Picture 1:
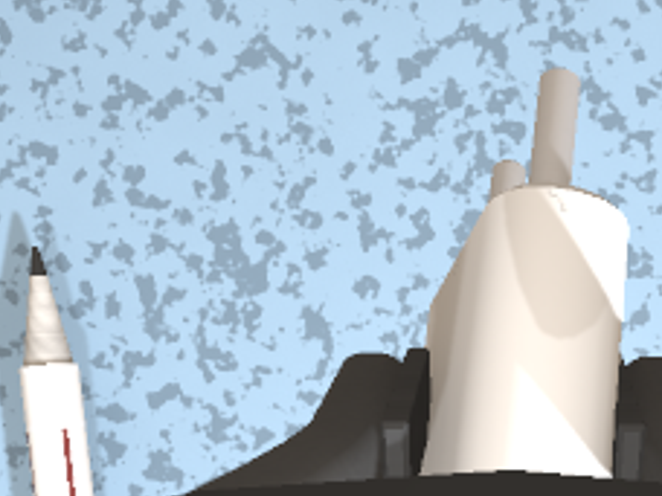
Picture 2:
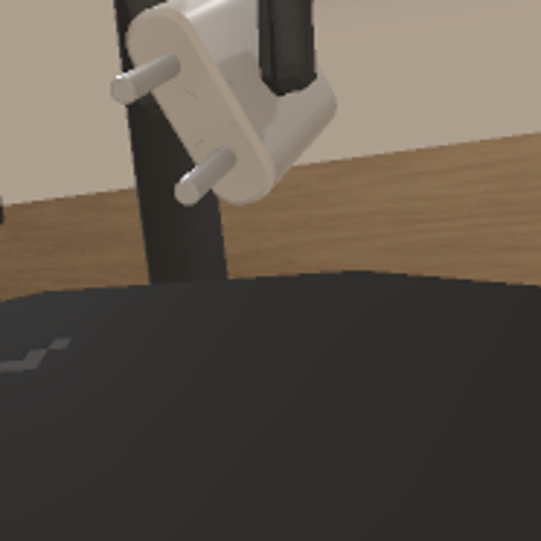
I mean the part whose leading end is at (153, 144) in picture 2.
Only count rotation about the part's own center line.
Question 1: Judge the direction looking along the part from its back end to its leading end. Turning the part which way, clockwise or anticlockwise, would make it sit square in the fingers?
anticlockwise
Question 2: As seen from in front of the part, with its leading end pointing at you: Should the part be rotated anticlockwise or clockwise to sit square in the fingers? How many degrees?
clockwise, 17 degrees
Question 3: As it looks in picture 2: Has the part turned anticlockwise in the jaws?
yes
